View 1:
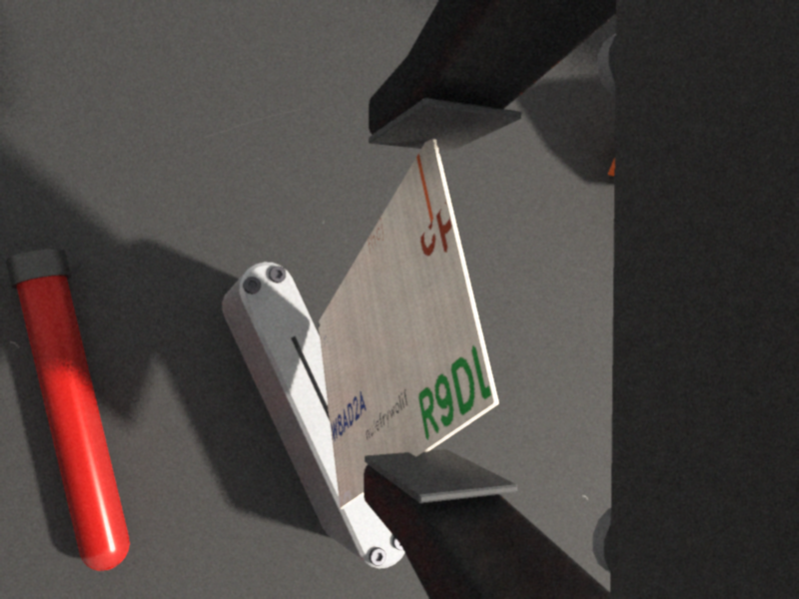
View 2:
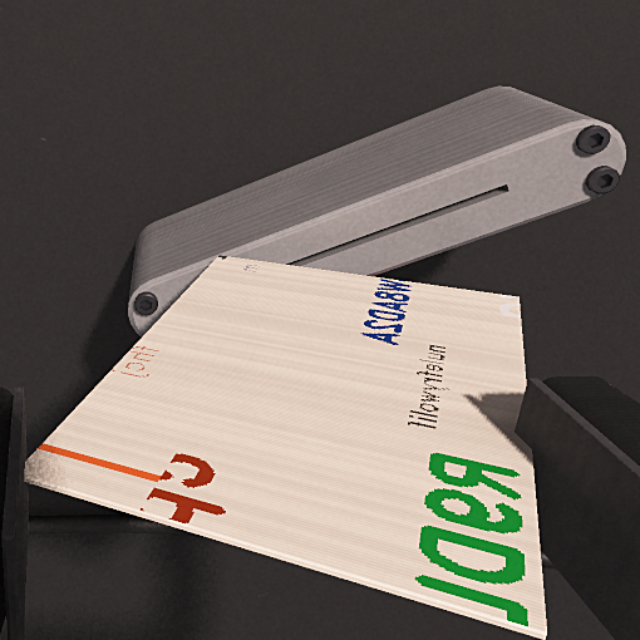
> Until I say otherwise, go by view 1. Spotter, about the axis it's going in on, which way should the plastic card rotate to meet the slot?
Counterclockwise
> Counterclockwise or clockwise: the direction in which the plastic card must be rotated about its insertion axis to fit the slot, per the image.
counterclockwise
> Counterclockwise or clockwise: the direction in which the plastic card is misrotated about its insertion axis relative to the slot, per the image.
clockwise
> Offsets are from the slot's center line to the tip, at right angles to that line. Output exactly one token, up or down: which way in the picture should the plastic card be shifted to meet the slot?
down
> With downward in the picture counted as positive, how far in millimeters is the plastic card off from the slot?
-2.6 mm
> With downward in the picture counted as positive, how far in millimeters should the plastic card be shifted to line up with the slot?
+2.6 mm
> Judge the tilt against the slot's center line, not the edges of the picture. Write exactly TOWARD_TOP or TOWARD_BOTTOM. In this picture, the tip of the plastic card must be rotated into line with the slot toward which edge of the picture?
TOWARD_TOP
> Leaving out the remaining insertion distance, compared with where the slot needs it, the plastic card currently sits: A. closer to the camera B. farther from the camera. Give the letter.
A
